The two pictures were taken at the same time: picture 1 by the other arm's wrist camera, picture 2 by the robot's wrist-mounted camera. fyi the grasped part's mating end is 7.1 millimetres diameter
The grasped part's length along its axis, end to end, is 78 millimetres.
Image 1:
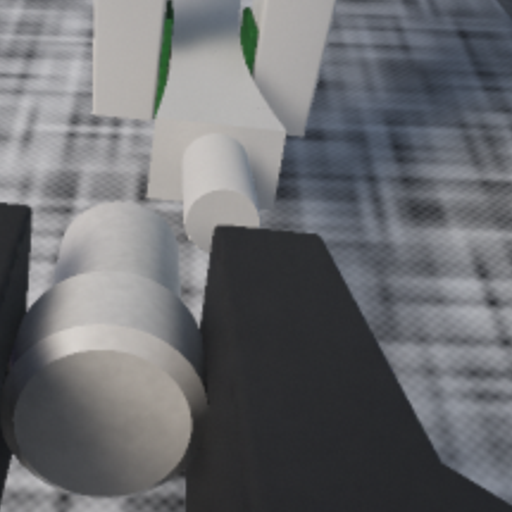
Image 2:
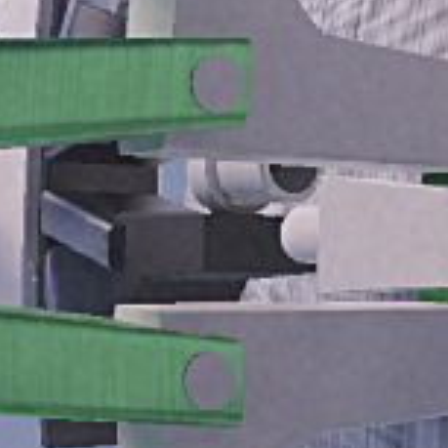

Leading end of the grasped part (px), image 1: (222, 222)
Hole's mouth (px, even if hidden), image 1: (120, 254)
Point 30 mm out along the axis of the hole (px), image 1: (131, 139)
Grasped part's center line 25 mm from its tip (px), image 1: (210, 127)
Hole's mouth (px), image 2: (294, 164)
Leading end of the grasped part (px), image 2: (303, 234)
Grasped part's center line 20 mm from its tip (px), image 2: (376, 236)
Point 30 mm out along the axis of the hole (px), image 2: (410, 157)
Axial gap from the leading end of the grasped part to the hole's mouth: 6.0 mm
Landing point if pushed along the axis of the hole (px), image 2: (283, 233)
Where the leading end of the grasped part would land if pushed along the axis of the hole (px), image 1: (226, 251)
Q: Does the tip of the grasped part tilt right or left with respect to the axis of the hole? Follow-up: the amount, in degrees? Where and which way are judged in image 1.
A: 0°
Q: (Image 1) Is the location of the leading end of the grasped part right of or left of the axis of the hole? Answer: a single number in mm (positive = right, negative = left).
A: 9.2
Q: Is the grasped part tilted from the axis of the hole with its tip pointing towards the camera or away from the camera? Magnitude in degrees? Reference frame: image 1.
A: Away, 2°
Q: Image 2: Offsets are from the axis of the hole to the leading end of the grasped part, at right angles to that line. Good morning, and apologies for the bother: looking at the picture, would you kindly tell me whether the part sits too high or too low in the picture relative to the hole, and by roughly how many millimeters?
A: Too low, by 9.0 mm
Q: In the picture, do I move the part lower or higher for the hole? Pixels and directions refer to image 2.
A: Move it higher in the picture.
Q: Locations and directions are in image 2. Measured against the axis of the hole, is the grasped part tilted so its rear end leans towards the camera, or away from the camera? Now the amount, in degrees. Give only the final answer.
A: Towards, 2°
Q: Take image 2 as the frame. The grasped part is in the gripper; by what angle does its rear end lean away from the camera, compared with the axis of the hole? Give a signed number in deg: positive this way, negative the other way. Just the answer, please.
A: -2
